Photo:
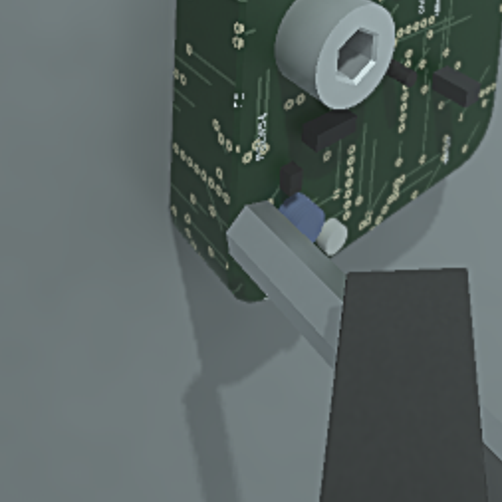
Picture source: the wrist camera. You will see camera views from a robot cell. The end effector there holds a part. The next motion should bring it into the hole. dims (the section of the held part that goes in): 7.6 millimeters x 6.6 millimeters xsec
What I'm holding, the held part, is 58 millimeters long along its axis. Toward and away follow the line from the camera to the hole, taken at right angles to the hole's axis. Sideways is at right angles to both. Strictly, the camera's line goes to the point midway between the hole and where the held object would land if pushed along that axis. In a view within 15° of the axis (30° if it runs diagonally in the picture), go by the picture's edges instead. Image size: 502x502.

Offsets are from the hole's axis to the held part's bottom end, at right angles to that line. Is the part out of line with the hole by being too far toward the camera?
Yes
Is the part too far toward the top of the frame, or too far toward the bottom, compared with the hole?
Too far toward the bottom
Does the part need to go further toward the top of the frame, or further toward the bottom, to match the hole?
Further toward the top
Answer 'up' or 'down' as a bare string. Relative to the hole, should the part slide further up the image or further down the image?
up
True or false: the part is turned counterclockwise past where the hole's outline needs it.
True
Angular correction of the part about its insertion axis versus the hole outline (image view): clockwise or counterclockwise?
clockwise
